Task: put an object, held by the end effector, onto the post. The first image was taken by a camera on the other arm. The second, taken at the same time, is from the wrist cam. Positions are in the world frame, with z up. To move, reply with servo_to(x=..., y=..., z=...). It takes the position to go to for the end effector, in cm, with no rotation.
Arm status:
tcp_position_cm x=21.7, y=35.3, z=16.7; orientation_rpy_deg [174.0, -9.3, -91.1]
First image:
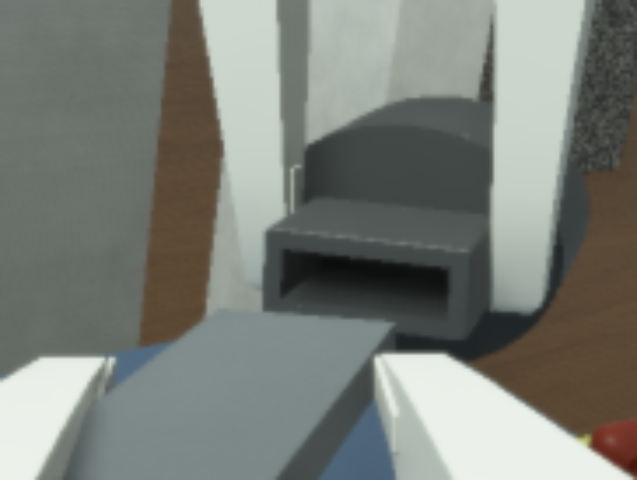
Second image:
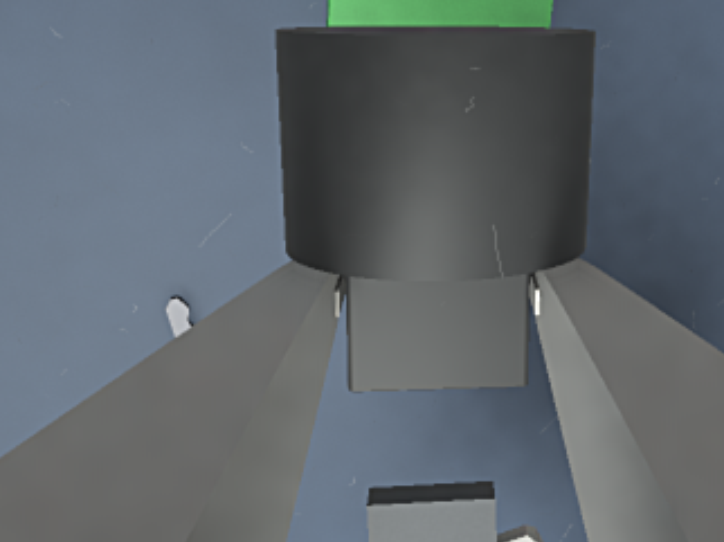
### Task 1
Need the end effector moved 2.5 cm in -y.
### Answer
servo_to(x=21.7, y=32.8, z=16.7)
